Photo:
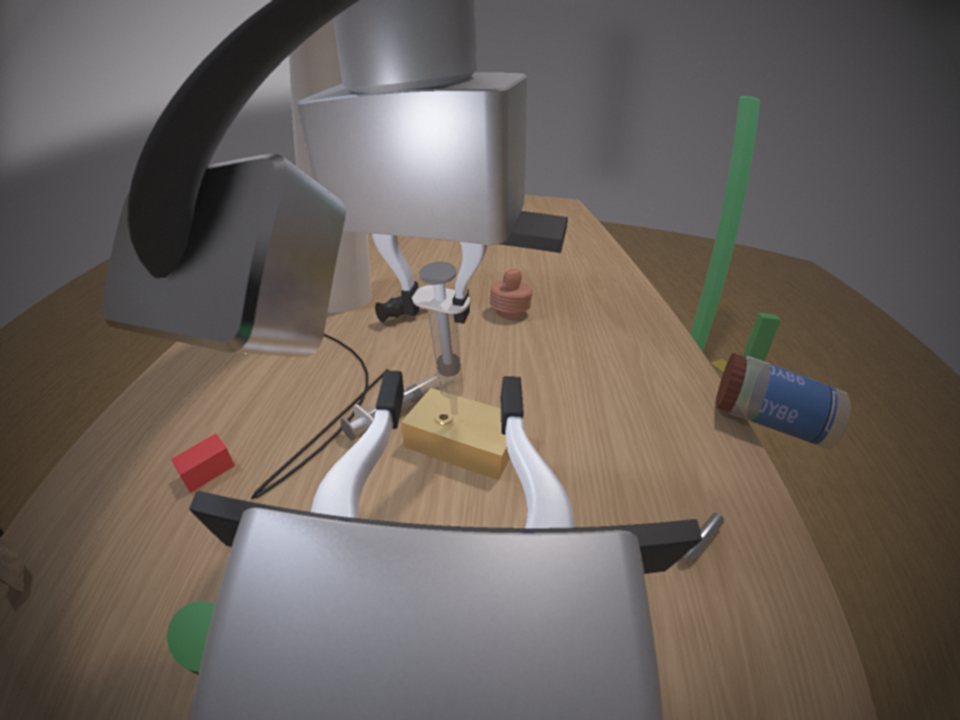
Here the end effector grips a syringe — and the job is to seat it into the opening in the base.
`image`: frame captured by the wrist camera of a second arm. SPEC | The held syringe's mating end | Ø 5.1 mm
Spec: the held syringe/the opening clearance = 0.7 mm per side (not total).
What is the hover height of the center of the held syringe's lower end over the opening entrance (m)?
0.0050
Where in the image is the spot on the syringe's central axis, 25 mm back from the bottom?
[451, 387]
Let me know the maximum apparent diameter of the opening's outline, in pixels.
10
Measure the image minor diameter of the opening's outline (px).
7
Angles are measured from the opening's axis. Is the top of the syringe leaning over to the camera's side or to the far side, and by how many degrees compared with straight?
To the camera's side, 13 degrees.
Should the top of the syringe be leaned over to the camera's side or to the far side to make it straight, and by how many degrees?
To the far side, 13 degrees.
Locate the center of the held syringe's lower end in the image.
[454, 412]
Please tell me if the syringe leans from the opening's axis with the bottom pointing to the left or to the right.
Right
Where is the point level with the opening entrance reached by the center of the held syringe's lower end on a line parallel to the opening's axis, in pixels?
[454, 418]
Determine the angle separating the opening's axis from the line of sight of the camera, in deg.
49
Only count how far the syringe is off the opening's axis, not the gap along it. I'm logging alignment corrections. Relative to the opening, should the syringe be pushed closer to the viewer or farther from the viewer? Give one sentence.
It should be pushed farther from the viewer.
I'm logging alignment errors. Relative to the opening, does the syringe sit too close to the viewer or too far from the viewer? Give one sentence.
It sits too close to the viewer.
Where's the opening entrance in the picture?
[443, 417]
